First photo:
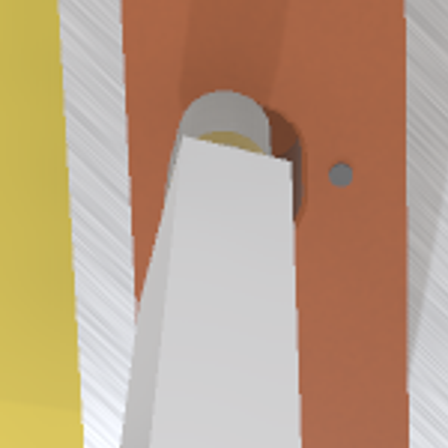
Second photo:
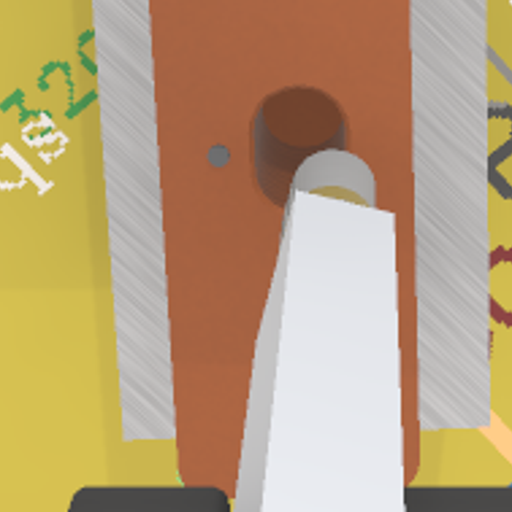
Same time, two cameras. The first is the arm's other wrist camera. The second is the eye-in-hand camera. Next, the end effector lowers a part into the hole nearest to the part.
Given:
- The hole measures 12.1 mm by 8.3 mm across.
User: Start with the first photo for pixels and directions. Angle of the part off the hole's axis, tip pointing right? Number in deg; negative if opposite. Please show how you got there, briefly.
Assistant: Tip at [219, 141]
30 mm back along its center line: [210, 303]
If it were straight, that would be at [200, 304]
The difference has a component of 9.7 px right
At about 14.68 px/mm, that's 9.7 / 14.68 = 0.7 mm
Its rear end leans asin(0.7 / 30) = 1° that way, so its tip points left
Answer: -1
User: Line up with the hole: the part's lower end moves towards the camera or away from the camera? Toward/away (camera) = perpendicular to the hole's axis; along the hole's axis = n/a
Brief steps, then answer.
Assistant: The first photo: tip at [219, 141], hole at [252, 175]
The second photo: tip at [329, 195], hole at [300, 152]
Let g be the gap along the axis, d the offset away from the first photo's camera, and s the offset to the right in the first photo
s ≈ -3.0 mm
In the first photo it looks -2.6 mm out along the axis: 0.38 g + 0.92 d + 0.02 s = -2.6
In the second photo it looks 3.8 mm out along the axis: 0.34 g - 0.94 d - 0.04 s = 3.8
Solving: g = 1.5 mm, d = -3.4 mm
Answer: Away
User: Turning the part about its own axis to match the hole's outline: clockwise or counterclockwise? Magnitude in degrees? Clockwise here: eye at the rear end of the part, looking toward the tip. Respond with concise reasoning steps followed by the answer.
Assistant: Across its tip, its midline runs from [187, 134] to [251, 149]
Matched to the hole, that would run from [186, 142] to [252, 141]
So it's rolled about 16° clockwise
Answer: Counterclockwise, 16°
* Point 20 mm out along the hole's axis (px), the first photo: [244, 279]
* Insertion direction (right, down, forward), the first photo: [0.02, -0.28, 0.96]
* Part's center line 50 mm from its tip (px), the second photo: [312, 478]
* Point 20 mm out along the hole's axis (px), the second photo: [296, 236]
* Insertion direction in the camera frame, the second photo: [-0.02, -0.27, 0.96]
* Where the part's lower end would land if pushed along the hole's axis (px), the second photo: [329, 189]
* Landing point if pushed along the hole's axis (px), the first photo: [220, 134]
